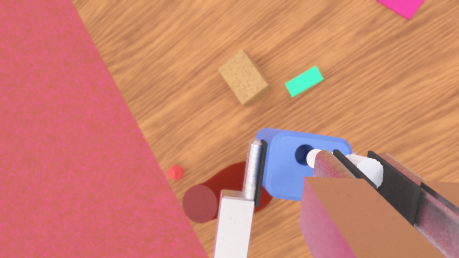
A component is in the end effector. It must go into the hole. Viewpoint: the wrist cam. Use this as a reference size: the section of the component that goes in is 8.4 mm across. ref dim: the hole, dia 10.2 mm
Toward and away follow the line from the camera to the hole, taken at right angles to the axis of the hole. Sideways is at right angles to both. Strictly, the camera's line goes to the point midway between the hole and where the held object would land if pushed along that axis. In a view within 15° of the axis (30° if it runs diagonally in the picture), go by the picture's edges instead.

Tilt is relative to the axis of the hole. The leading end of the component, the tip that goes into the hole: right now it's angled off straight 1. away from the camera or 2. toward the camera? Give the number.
2
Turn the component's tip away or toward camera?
away
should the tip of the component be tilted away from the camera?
yes
